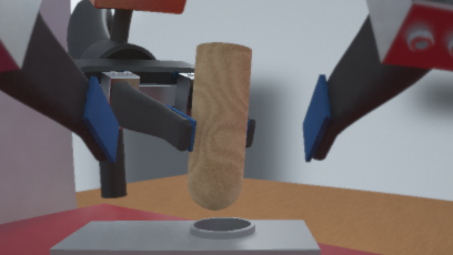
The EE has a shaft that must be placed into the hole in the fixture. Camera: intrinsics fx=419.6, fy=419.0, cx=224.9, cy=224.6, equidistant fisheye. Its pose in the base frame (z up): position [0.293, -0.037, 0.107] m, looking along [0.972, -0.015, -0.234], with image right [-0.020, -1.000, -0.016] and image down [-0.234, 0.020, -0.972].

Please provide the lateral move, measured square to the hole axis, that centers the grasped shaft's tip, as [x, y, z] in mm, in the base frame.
[-5.5, -3.9, 0.0]
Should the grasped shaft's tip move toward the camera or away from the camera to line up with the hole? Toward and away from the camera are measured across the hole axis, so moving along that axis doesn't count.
Toward
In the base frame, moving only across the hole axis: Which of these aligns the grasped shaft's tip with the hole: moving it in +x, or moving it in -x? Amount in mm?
-x, 5.5 mm
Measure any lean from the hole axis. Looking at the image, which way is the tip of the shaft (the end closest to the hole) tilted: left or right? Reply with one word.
left
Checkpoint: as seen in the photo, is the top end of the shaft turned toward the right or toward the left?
right
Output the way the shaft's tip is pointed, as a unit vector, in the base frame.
[-0.03, 0.09, -1.00]
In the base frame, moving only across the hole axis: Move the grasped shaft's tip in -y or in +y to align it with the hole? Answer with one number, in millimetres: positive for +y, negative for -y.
-3.9
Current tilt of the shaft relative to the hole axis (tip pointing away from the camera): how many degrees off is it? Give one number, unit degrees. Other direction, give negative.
-2
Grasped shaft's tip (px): [213, 209]
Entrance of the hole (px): [222, 224]
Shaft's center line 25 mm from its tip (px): [216, 154]
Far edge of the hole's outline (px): [221, 217]
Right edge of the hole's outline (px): [250, 223]
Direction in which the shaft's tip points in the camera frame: [-0.07, 0.98, 0.20]
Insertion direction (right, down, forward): [0.02, 0.97, 0.23]
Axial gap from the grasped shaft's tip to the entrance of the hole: 5.5 mm
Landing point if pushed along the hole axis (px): [213, 221]
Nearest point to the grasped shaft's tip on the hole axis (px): [222, 211]
